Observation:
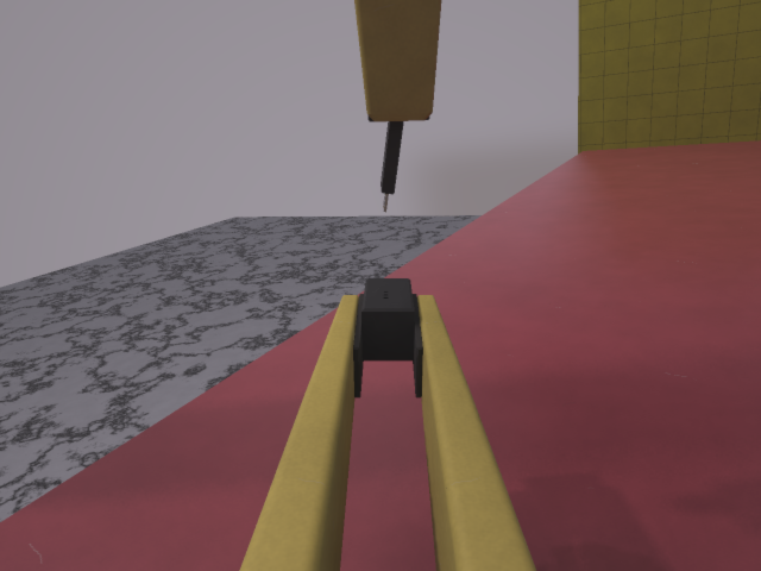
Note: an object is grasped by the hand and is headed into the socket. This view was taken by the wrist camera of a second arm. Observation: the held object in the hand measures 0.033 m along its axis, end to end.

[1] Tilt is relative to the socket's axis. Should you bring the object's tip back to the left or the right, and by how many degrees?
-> The right, 7°
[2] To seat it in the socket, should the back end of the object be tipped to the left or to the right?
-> left
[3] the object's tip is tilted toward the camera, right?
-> no
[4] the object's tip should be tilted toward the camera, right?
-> yes
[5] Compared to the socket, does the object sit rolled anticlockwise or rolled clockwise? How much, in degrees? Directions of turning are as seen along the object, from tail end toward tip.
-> Anticlockwise, 3 degrees
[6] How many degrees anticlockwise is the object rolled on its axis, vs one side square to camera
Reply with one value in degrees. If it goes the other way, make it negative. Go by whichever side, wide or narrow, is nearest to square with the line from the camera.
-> 4
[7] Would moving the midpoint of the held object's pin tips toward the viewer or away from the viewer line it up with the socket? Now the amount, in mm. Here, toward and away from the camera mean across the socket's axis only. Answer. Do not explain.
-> Away, 1.2 mm
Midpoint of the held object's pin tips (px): (384, 208)
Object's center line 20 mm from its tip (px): (393, 136)
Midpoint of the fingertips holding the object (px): (397, 120)
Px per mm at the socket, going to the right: 3.3
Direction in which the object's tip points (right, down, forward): [-0.12, 0.89, 0.44]
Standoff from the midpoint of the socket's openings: 26.1 mm
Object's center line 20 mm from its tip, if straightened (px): (384, 135)
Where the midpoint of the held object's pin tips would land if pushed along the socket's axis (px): (384, 296)
